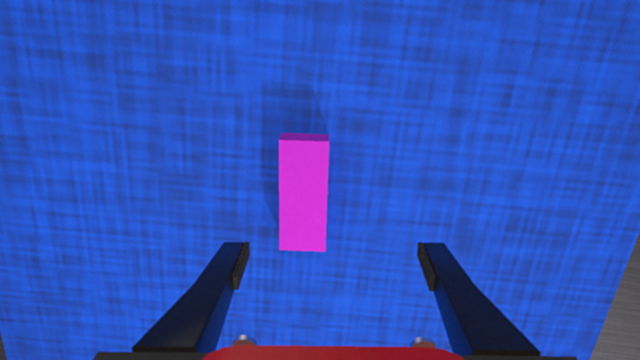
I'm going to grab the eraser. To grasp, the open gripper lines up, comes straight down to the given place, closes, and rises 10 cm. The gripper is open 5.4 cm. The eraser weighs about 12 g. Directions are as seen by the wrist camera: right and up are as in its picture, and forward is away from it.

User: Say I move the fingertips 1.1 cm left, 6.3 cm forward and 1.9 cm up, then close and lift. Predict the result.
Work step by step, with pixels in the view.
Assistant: Open fingertips: (248, 187) and (364, 186)
Their height above the table: 0.7 cm
Way in: clear.
The fingers overlap it by 0.5 cm from their tips.
Width at the pads: 2.1 cm
Once gripped, the pads press on it head-on.
Weight: about 12 g
Center of mass: (303, 193), 0.4 cm horizontally from the middle of where it's gripped
The pads can hold that.
Answer: It's held firmly, and lifts cleanly.
